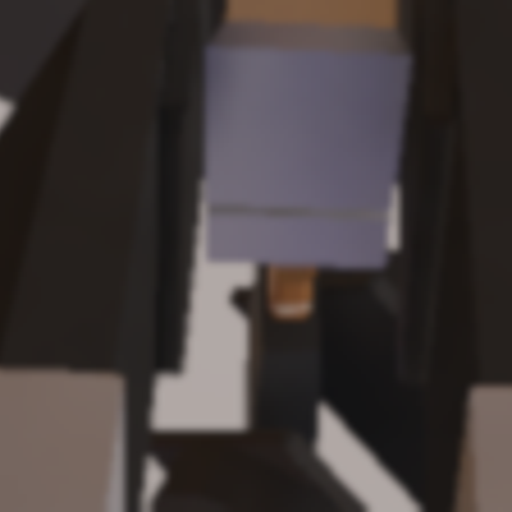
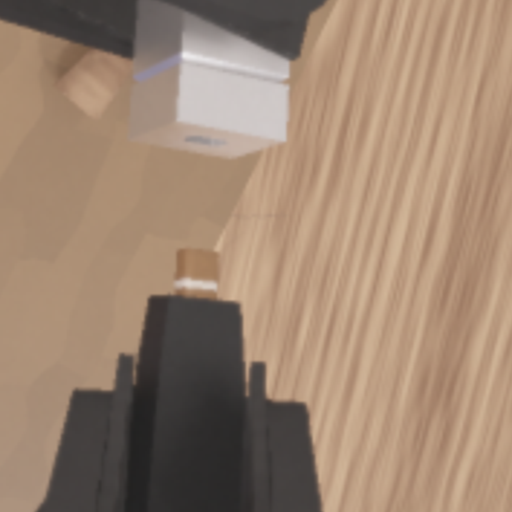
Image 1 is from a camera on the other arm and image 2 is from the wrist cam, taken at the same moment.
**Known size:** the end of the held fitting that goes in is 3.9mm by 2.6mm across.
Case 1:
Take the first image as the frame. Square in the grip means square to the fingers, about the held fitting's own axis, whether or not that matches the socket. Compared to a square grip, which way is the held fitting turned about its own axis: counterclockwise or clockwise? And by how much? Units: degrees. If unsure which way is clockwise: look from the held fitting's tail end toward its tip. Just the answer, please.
Clockwise, 32°
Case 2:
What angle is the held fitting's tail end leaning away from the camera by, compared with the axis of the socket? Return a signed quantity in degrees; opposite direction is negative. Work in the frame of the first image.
0
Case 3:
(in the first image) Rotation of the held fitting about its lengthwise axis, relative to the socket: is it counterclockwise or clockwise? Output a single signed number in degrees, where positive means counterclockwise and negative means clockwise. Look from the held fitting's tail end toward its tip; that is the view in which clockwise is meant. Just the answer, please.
-4
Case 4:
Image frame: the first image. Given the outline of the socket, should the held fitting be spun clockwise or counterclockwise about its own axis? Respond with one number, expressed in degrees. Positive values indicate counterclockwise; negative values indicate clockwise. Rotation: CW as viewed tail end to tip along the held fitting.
4
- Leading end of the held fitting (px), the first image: [292, 256]
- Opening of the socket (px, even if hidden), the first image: [300, 169]
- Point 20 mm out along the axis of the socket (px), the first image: [290, 319]
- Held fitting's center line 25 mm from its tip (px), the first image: [279, 418]
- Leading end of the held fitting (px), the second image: [198, 250]
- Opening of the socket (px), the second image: [205, 141]
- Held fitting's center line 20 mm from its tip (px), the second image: [185, 460]
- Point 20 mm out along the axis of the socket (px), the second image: [193, 342]
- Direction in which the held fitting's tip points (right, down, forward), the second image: [0.05, -0.98, 0.20]
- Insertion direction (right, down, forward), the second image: [0.06, -0.98, 0.21]
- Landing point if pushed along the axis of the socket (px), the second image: [204, 141]
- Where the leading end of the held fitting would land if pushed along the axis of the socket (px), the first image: [297, 169]
